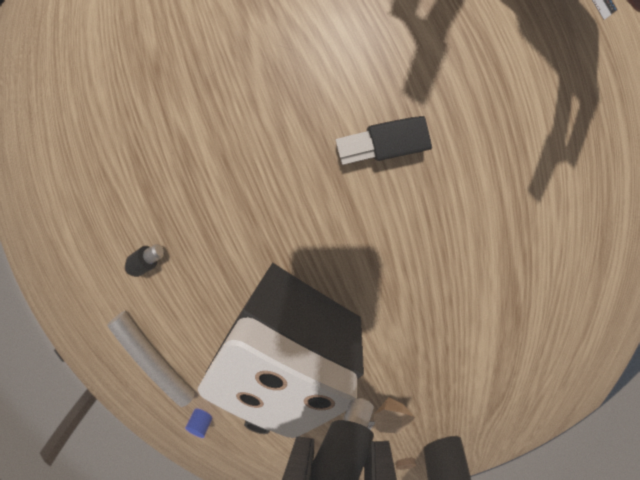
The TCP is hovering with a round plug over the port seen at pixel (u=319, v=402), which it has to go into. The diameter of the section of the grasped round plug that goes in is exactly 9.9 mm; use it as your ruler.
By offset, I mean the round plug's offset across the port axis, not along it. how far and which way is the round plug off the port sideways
18 mm right
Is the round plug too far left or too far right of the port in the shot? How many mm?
Right, 18 mm
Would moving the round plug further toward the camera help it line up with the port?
No
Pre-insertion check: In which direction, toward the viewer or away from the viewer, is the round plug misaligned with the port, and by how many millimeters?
Toward the viewer, 5 mm
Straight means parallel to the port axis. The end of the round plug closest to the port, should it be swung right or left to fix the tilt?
It should be swung left.
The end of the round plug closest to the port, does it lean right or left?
It leans right.
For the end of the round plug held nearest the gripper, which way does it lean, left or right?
left
